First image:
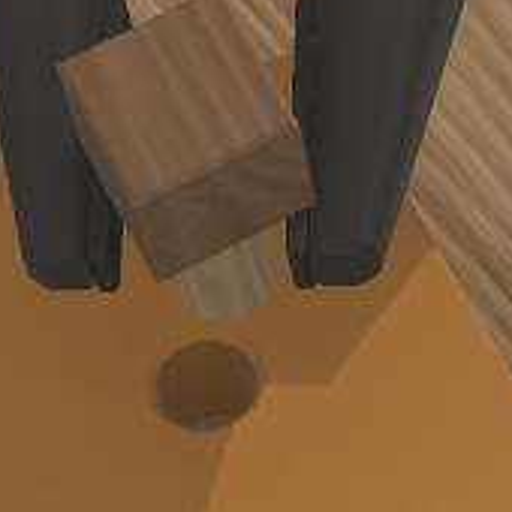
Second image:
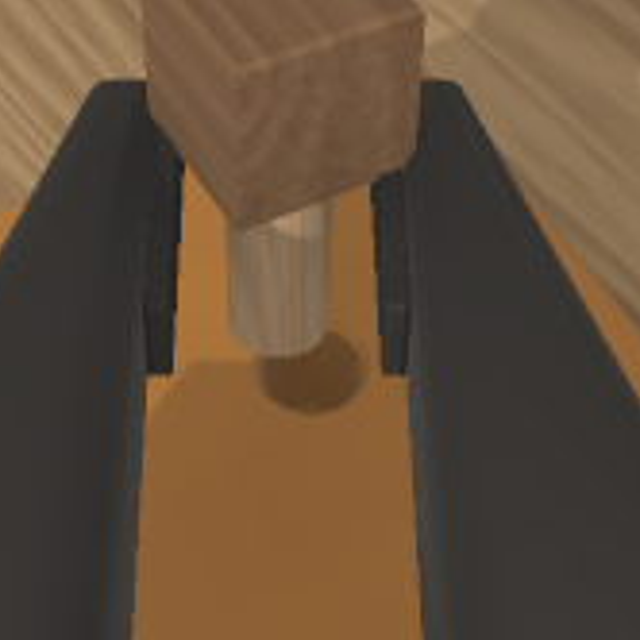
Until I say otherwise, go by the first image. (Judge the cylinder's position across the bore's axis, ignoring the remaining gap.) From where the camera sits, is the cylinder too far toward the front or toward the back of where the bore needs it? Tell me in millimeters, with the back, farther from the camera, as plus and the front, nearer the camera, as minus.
+2.8 mm
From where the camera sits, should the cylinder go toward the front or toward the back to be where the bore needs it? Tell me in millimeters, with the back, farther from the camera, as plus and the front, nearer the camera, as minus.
-2.8 mm
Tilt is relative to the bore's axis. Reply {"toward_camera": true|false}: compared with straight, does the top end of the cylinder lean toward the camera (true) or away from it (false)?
{"toward_camera": true}
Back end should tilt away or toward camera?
away
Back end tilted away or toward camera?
toward
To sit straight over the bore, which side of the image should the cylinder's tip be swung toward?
Left
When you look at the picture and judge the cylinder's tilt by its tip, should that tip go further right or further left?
The tip should go further left.
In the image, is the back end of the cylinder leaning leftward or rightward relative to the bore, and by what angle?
Leftward, 2°
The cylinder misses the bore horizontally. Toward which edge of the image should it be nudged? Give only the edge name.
left
